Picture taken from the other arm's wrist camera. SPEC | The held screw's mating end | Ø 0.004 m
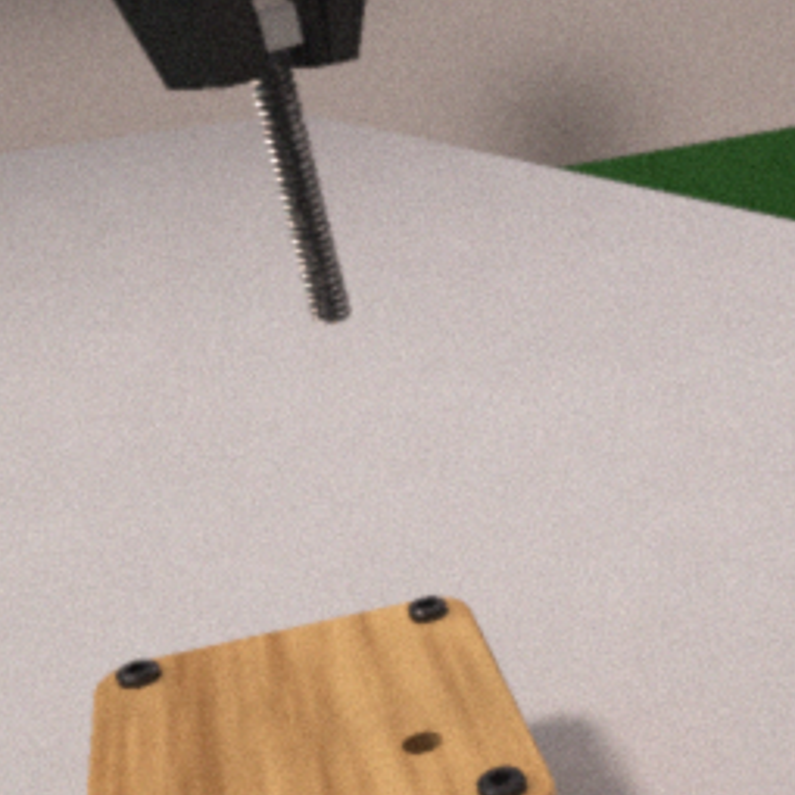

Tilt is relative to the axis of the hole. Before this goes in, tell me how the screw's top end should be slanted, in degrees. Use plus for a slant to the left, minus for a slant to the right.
-2.1°
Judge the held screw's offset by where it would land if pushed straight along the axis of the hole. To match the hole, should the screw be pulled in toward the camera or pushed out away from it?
Pulled in
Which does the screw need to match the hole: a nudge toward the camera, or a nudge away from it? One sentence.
It needs a nudge toward the camera.
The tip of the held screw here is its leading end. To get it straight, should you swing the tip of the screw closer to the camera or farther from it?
closer
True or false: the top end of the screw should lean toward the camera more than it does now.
False
